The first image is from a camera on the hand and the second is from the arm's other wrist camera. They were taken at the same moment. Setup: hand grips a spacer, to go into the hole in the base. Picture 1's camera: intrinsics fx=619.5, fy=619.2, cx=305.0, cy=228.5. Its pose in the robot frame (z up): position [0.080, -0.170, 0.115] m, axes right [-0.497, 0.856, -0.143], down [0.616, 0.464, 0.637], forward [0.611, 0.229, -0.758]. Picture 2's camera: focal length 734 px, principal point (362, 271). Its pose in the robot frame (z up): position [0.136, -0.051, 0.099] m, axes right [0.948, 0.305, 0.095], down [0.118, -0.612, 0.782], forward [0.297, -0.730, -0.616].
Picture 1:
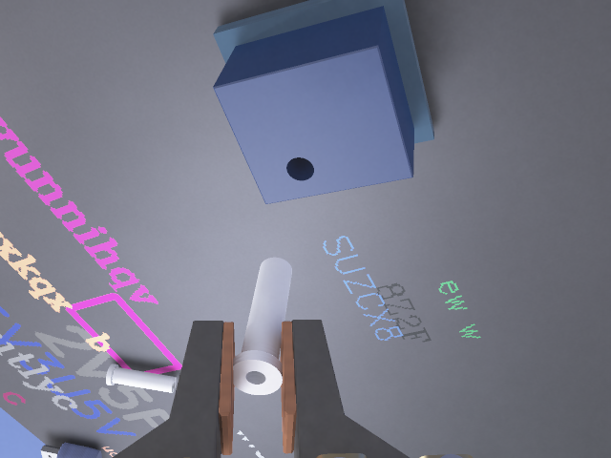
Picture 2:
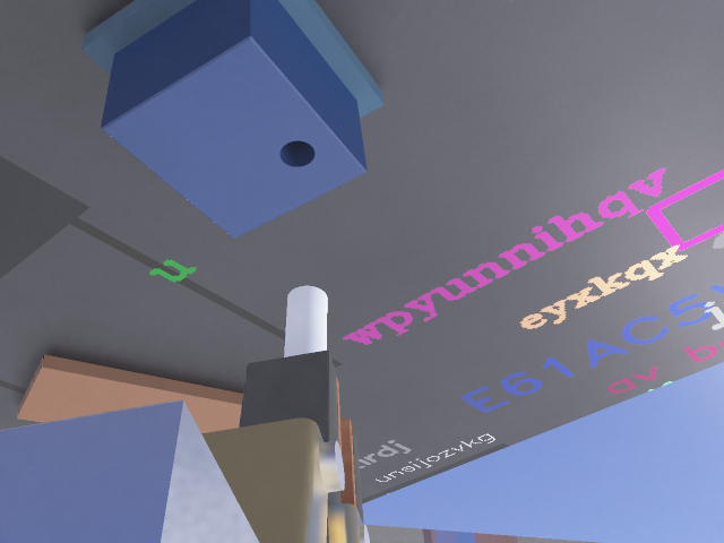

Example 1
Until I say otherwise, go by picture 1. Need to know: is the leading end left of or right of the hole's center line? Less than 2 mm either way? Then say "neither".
neither

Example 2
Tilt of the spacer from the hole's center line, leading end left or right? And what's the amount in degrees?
Left, 3°

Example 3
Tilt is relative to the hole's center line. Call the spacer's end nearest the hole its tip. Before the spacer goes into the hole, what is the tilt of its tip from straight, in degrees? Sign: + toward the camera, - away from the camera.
-4°

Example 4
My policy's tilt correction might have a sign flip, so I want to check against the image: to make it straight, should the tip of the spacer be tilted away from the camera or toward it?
The tip should be tilted toward the camera.
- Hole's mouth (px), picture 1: (300, 169)
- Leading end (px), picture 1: (276, 270)
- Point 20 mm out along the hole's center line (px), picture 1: (286, 221)
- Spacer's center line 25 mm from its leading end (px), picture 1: (257, 366)
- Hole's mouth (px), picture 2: (297, 154)
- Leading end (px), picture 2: (307, 298)
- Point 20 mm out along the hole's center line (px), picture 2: (302, 231)
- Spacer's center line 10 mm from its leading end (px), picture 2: (305, 349)
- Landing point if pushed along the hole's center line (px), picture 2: (298, 152)
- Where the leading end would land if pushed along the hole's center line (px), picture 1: (302, 170)

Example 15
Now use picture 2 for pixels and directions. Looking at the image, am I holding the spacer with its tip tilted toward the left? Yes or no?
No

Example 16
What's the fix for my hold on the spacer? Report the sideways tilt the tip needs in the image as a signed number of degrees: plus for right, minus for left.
-4°
